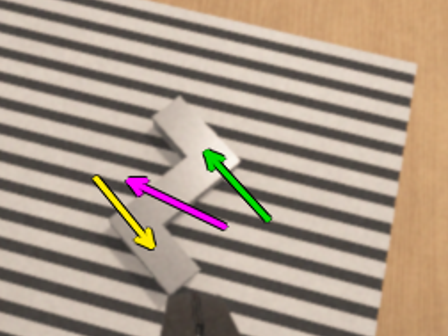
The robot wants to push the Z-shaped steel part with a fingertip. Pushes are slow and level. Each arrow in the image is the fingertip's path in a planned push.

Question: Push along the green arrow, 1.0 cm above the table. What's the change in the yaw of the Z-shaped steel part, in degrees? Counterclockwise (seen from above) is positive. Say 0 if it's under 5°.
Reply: 22
